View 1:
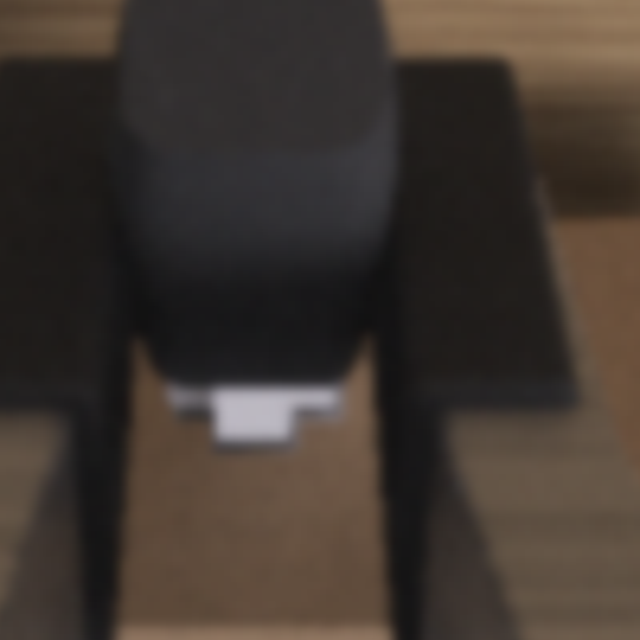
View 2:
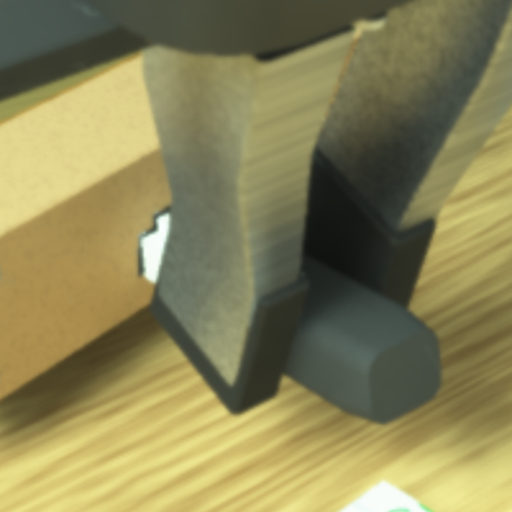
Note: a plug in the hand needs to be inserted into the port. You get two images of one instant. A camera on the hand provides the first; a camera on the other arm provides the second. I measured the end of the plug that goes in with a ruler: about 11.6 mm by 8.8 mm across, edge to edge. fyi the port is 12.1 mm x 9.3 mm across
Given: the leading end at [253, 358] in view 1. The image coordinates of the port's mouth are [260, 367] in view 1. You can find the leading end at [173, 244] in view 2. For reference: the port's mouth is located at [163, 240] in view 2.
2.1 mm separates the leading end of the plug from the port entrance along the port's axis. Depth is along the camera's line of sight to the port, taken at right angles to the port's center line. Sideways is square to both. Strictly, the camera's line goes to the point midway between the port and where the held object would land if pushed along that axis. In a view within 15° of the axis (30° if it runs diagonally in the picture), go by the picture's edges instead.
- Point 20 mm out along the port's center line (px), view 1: [183, 234]
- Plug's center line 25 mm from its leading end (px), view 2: [272, 300]
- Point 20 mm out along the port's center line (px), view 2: [265, 290]
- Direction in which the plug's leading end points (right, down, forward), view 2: [-0.56, -0.16, 0.81]
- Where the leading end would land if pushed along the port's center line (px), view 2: [163, 239]
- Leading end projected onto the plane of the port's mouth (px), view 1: [260, 370]
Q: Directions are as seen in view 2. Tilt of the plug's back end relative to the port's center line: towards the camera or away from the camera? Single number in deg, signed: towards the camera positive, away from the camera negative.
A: 17
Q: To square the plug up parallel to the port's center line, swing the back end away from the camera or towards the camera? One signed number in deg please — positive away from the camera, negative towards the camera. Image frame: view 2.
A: 17
